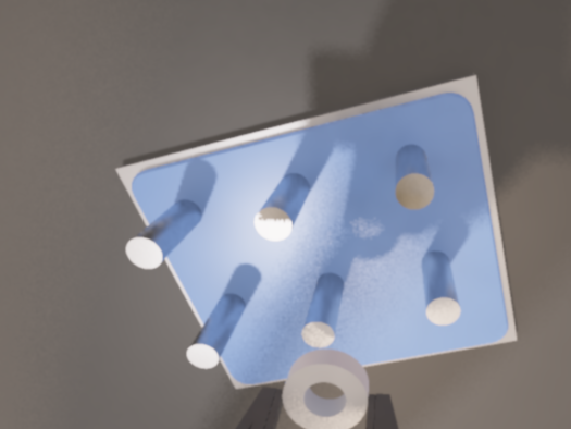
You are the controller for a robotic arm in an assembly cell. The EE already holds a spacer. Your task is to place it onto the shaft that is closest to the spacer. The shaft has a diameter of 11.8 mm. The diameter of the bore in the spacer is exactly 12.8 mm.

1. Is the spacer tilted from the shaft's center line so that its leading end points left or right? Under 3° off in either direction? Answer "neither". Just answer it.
neither
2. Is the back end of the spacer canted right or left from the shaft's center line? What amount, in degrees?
left, 1°
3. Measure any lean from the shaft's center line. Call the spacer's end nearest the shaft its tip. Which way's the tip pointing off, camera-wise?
Away from the camera.
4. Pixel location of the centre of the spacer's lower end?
(328, 382)
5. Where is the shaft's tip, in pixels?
(318, 335)
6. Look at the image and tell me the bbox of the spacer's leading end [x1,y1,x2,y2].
[288, 348, 368, 415]
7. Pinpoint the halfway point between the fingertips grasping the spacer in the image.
(326, 395)
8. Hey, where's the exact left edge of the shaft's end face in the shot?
(302, 331)
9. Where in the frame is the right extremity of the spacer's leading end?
(367, 390)
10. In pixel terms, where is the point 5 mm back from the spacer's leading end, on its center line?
(326, 393)
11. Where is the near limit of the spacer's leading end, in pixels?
(336, 349)
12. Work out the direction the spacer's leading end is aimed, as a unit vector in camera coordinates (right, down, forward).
[0.03, -0.32, 0.95]
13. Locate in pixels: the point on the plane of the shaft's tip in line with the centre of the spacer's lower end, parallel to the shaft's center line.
(337, 335)
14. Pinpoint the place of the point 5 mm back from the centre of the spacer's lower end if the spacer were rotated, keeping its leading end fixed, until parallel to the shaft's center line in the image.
(326, 395)
